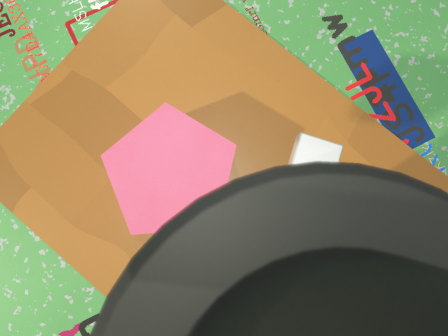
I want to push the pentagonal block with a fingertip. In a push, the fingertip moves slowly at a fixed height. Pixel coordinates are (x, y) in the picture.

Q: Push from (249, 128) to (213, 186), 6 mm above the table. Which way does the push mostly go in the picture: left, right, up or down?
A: down

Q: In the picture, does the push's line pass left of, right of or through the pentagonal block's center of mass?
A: Right of it

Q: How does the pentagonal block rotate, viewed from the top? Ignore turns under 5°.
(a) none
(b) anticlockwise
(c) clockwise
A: c
